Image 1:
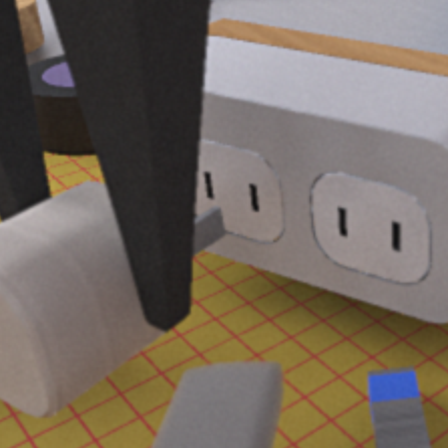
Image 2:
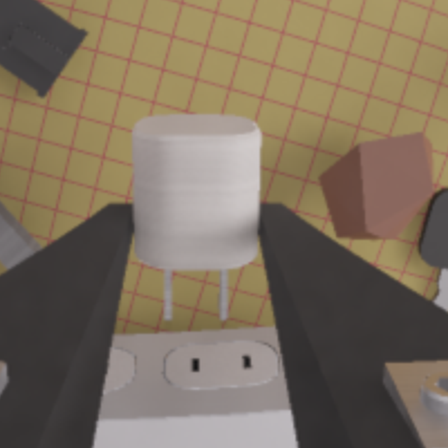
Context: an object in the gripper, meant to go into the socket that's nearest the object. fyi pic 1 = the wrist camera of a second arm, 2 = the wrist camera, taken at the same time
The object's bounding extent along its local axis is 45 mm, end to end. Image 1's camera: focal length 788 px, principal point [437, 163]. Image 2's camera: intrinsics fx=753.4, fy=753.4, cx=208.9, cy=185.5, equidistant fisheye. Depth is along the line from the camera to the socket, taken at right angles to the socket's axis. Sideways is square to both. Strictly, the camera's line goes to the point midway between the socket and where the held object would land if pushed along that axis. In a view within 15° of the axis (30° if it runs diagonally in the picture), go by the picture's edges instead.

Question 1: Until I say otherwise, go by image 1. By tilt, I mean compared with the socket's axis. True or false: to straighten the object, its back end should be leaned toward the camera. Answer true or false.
true
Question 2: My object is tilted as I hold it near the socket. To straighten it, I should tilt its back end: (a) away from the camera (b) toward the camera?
b
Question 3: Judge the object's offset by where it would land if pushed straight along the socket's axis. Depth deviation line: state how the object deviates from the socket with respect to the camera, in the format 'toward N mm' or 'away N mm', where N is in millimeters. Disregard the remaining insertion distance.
toward 6.8 mm
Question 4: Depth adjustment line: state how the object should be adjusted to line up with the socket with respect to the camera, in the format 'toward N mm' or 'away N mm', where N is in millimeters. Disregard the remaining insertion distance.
away 6.8 mm
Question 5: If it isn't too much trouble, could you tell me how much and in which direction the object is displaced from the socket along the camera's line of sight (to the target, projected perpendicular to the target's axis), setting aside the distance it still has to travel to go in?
6.8 mm toward the camera
